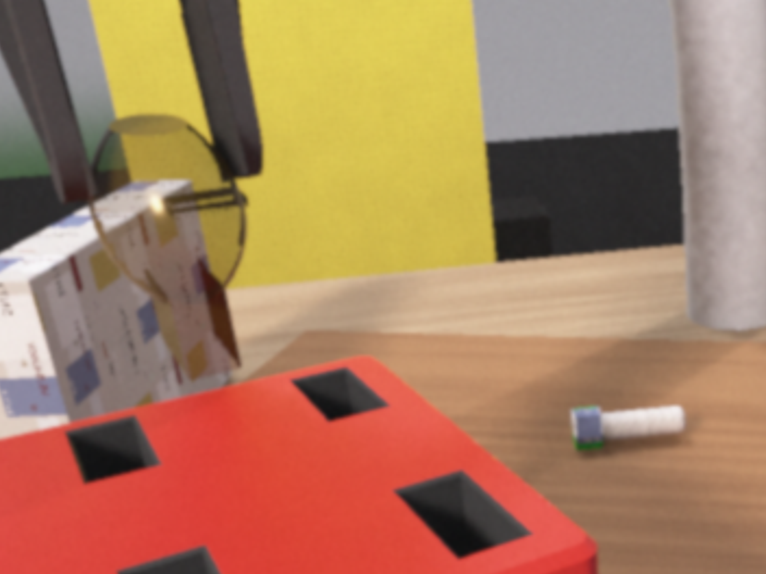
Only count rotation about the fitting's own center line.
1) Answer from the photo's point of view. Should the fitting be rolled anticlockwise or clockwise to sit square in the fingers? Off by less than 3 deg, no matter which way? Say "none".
none
